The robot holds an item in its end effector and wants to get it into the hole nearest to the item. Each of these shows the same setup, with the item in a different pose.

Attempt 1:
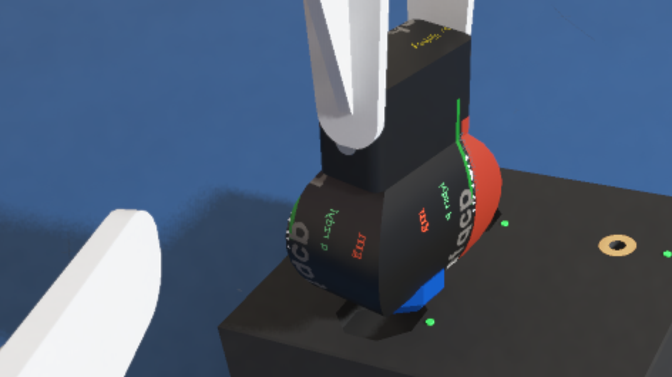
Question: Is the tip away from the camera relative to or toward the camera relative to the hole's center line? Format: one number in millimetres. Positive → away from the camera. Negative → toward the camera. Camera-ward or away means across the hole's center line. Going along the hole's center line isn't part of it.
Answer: -3.1
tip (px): (399, 293)
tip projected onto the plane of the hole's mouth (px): (402, 315)

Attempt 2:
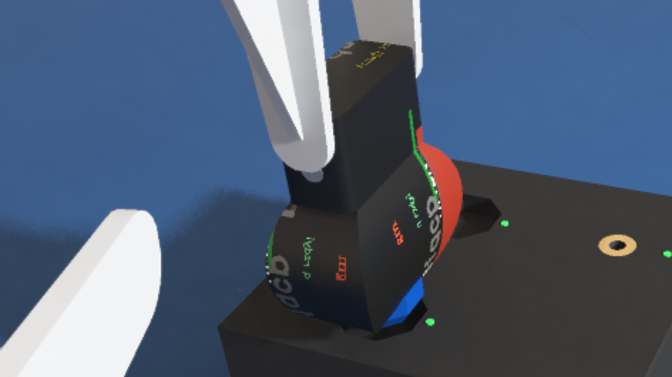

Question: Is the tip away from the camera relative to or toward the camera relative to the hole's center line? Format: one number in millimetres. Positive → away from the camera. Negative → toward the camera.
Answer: 0.0

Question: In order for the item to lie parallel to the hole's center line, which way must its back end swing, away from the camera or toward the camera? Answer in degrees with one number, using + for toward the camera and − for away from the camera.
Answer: 0
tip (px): (381, 308)
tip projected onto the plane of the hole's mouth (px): (381, 311)

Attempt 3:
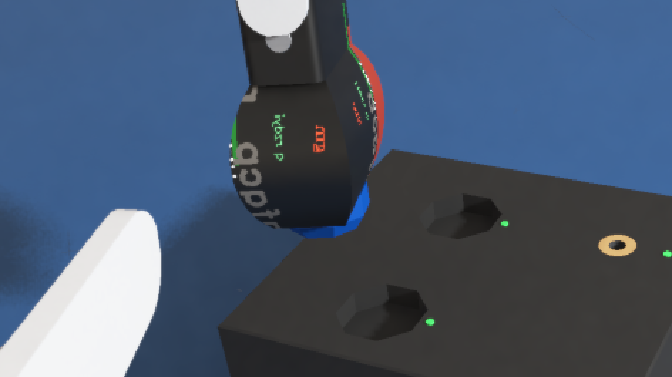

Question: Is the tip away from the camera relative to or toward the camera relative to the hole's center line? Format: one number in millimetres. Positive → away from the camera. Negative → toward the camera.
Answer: 7.2

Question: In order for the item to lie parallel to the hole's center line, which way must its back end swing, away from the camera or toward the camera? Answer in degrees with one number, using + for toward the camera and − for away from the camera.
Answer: 10
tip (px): (326, 224)
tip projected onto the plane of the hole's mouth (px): (340, 301)

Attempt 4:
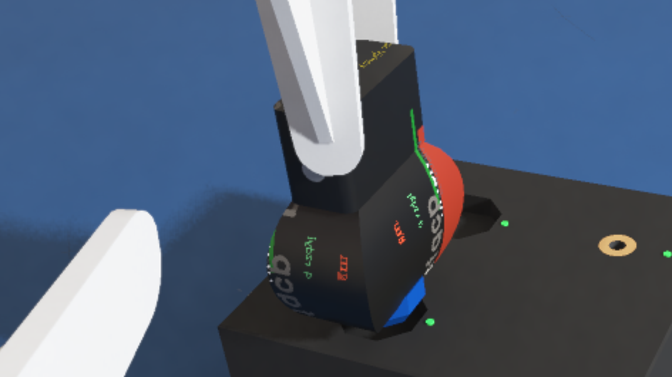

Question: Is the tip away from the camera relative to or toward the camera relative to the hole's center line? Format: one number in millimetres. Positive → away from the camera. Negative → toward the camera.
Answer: -0.1

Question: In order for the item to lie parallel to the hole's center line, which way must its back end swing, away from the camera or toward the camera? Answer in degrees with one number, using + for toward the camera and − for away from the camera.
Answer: 0
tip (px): (382, 307)
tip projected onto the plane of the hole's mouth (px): (383, 311)

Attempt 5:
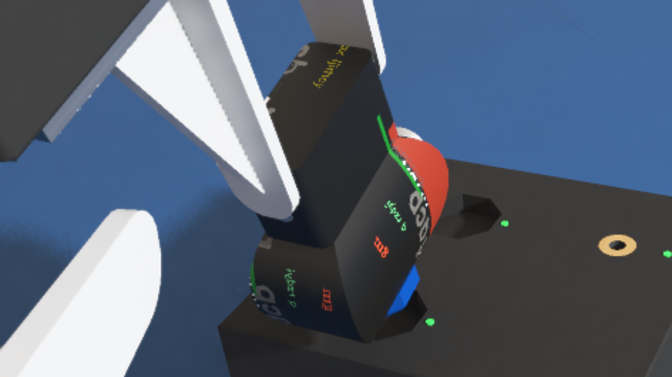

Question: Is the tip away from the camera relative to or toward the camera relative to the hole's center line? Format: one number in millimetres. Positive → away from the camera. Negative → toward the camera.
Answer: -2.8

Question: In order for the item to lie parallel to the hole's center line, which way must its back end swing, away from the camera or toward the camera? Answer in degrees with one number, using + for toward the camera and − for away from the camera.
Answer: -14
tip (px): (378, 293)
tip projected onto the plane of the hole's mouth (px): (382, 318)

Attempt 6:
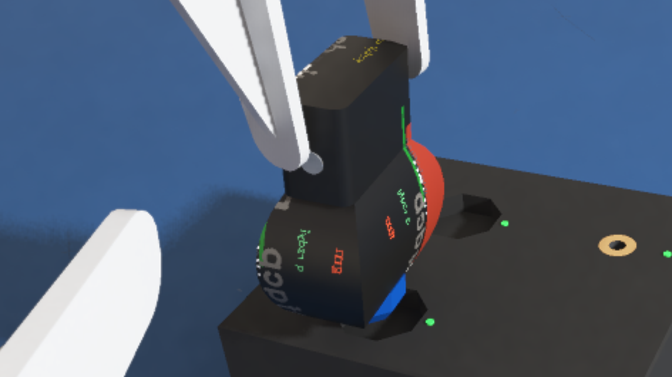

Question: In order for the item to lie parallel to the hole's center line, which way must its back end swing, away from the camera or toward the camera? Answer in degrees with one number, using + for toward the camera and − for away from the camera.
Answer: 0
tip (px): (361, 305)
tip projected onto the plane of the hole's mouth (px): (363, 313)
